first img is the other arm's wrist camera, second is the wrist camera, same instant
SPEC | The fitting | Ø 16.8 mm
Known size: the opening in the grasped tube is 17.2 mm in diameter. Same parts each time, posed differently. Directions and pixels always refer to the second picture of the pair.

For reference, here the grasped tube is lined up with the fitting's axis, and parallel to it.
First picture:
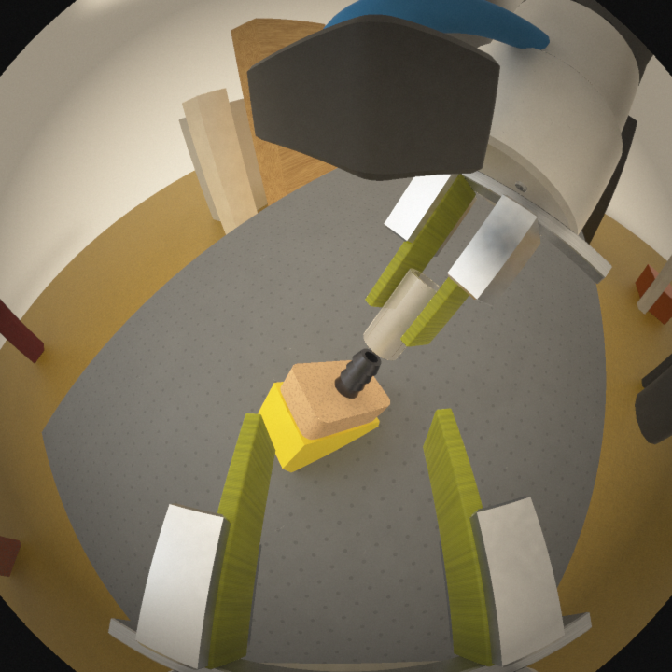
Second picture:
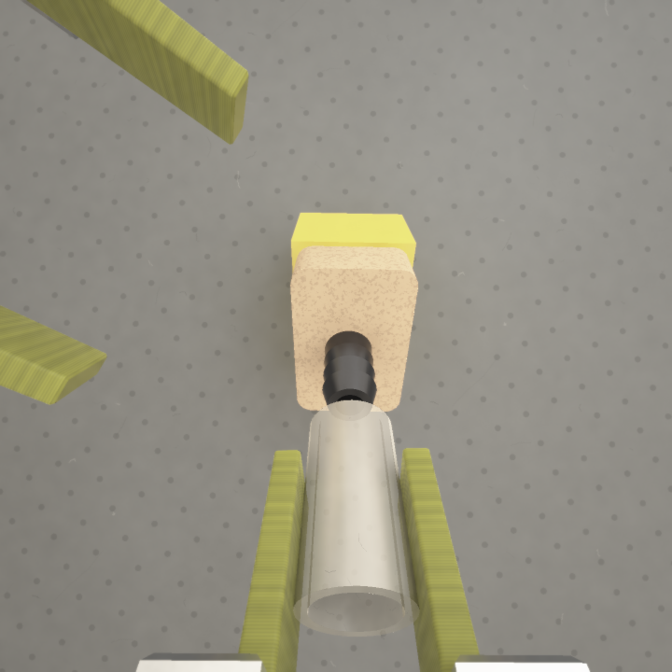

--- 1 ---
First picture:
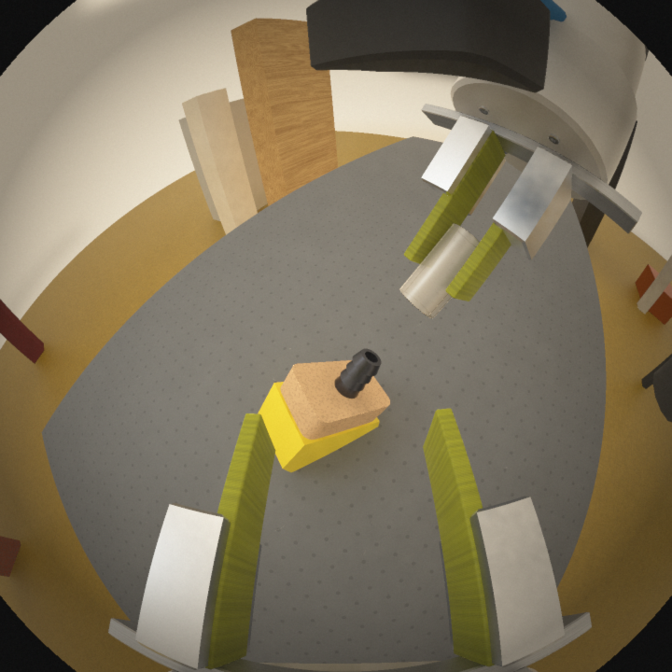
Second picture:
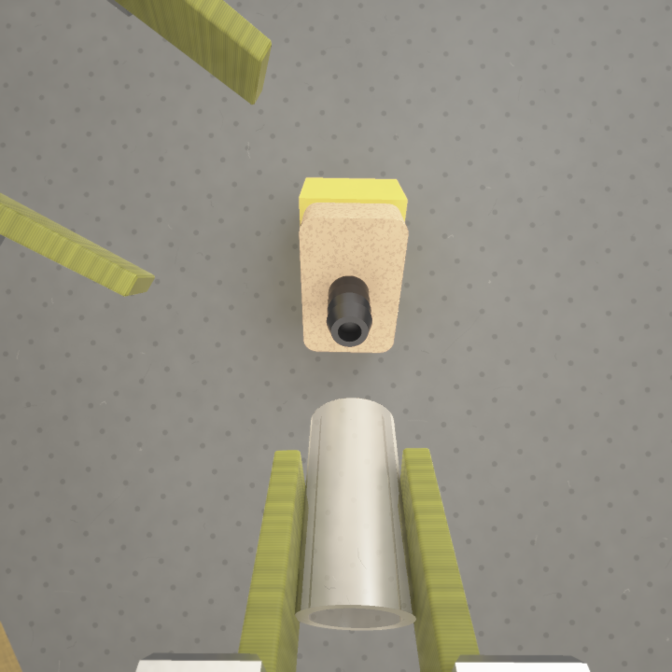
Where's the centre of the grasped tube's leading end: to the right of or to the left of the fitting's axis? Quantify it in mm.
left, 0.1 mm
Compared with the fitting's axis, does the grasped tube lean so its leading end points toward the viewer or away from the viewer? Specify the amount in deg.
toward, 7°
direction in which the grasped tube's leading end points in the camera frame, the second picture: [0.03, -0.68, 0.73]

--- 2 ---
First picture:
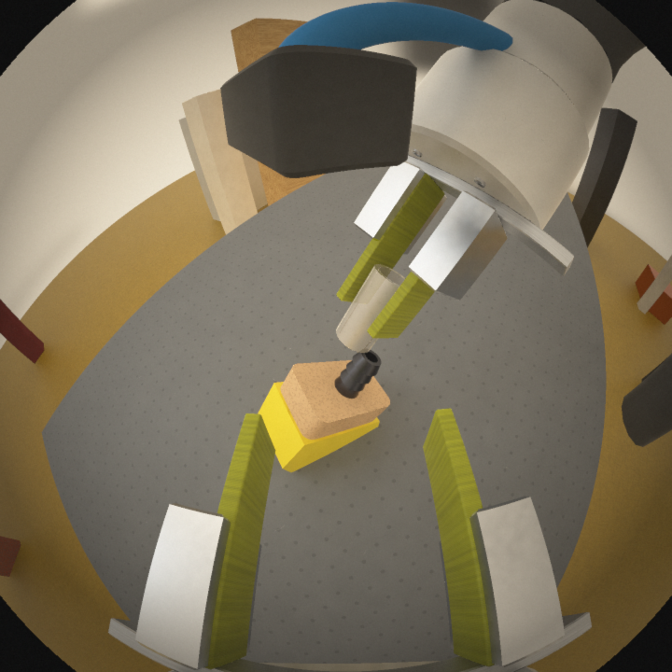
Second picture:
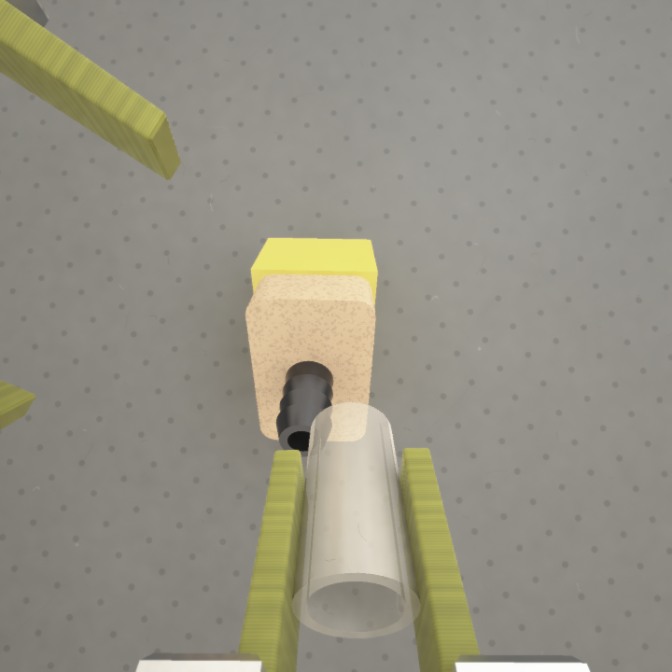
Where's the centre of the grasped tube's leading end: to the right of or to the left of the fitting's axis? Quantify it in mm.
right, 13.4 mm
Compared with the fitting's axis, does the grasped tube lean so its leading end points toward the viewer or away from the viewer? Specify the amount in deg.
away, 3°
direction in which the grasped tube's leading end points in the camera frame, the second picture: [0.02, -0.49, 0.87]
